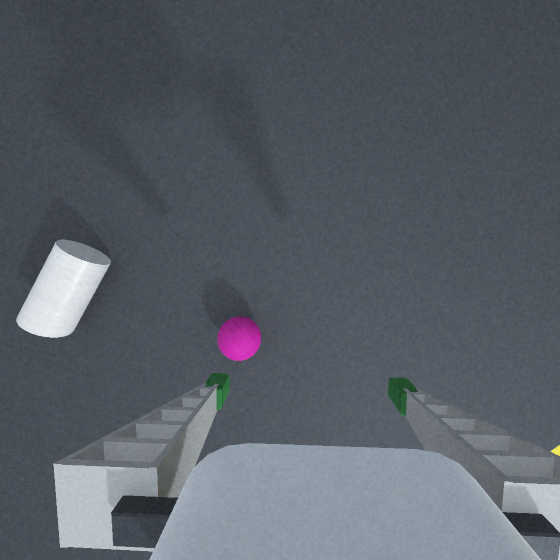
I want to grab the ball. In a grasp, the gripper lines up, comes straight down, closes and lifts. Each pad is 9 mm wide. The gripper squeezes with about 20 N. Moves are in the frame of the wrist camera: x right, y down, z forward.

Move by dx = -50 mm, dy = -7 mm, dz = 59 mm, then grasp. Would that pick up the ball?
No.

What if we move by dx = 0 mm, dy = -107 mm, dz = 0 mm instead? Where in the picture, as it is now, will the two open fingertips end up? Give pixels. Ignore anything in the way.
(229, 195) and (387, 195)

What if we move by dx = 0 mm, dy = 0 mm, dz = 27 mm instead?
(237, 367) and (371, 370)

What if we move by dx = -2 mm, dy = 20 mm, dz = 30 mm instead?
(234, 394) and (366, 398)

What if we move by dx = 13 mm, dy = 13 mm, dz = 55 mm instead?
(260, 372) and (376, 375)
